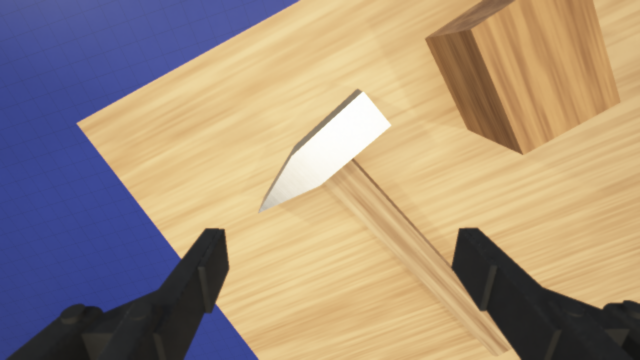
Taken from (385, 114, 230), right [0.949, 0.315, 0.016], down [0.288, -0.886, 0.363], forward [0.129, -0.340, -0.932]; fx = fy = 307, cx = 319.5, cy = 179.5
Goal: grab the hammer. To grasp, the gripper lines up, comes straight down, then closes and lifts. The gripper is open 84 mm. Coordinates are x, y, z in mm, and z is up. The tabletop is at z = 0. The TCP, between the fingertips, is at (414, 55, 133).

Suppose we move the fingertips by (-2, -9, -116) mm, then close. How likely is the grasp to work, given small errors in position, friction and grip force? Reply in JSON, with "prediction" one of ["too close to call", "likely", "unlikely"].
{"prediction": "too close to call"}
